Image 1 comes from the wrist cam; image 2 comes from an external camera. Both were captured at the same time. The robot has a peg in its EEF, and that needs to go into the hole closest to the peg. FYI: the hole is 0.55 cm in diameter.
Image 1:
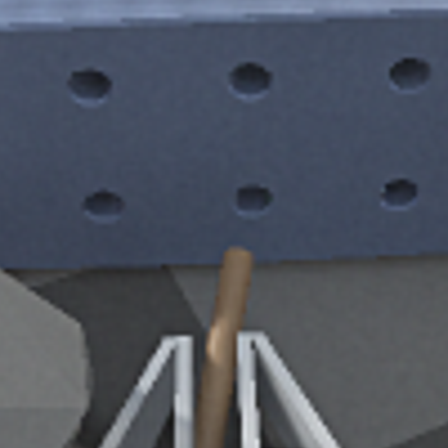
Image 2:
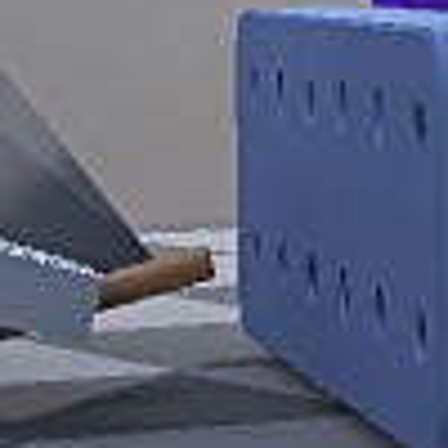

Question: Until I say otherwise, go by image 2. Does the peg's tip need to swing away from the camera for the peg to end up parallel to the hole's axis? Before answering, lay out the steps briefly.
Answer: If it were straight, the peg would be seen about 82° from end-on
It's seen about 94° from end-on
Its rear end leans 94 - 82 = 12° away from the camera, so its tip points towards the camera
Answer: yes

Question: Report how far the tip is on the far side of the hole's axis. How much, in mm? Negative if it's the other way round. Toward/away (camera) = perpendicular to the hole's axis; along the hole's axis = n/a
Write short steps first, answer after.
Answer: Image 2: tip at [210, 261], hole at [343, 295]
Image 1: tip at [238, 256], hole at [252, 201]
Let g be the gap along the axis, d the offset away from image 2's camera, and s the offset downward in image 2
s ≈ -4.4 mm
In image 2 it looks 15.9 mm out along the axis: 0.98 g + 0.18 d = 15.9
In image 1 it looks -2.4 mm across the axis (right is positive): -1.0 d + 0.06 s = -2.4
Solving: g = 15.8 mm, d = 2.1 mm
Answer: 2.1

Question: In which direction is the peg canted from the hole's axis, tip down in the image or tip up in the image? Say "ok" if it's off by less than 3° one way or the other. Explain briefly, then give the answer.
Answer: Tip at [210, 261]
10 mm back along its center line: [132, 284]
If it were straight, that would be at [129, 263]
The difference has a component of 21.5 px down in the image
At about 8.26 px/mm, that's 21.5 / 8.26 = 2.6 mm
Its rear end leans asin(2.6 / 10) = 15° that way, so its tip points up in the image
Answer: up

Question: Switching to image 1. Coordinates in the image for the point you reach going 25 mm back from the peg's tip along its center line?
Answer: [210, 422]

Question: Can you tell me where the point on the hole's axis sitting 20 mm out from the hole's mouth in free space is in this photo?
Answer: [258, 297]

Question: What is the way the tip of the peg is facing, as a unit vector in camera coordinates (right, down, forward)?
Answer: [0.13, -0.79, 0.60]

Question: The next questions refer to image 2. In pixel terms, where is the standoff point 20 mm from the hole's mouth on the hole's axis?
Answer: [179, 298]

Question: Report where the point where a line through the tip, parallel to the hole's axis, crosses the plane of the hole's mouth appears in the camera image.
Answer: [339, 258]

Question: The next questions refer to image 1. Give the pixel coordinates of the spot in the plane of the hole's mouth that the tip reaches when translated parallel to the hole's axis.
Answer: [235, 181]

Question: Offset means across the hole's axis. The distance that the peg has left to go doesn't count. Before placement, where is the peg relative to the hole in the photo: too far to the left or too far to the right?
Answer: It's too far to the left.

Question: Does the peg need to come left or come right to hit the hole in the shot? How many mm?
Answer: Right, 2.4 mm
